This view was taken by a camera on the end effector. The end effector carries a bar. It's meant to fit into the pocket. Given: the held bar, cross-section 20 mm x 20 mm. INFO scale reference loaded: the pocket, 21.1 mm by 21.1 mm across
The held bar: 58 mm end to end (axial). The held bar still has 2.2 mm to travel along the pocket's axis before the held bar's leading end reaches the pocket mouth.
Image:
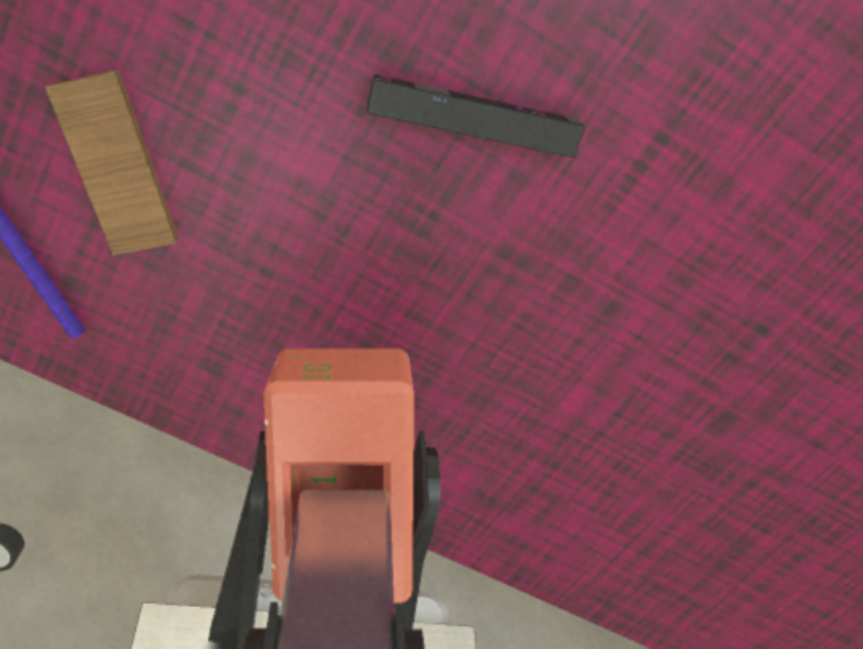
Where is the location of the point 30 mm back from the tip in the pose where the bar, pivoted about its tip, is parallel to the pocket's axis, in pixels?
(338, 627)

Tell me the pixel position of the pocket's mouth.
(337, 510)

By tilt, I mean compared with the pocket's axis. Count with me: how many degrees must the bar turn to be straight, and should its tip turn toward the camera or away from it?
3 degrees, away from the camera.

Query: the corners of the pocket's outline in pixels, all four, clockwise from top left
(289, 468), (383, 468), (383, 551), (292, 550)

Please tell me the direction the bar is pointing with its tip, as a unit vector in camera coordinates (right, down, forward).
[0.01, -0.29, 0.96]

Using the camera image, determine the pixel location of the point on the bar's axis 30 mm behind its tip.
(339, 633)

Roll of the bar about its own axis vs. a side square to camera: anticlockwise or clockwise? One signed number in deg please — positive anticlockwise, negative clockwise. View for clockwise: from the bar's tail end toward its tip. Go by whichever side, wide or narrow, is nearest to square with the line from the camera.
4

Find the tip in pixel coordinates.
(345, 528)

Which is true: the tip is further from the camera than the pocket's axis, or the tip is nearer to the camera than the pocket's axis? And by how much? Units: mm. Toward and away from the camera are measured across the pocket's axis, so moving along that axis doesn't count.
Further, 3.0 mm

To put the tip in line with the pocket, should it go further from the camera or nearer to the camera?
Nearer

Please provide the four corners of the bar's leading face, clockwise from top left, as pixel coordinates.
(299, 489), (390, 490), (390, 566), (302, 565)

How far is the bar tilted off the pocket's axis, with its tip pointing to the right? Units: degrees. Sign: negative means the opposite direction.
0

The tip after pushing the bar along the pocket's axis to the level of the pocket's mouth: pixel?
(346, 522)

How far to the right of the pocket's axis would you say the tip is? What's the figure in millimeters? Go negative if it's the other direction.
2.3

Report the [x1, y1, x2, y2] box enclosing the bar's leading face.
[299, 489, 390, 566]
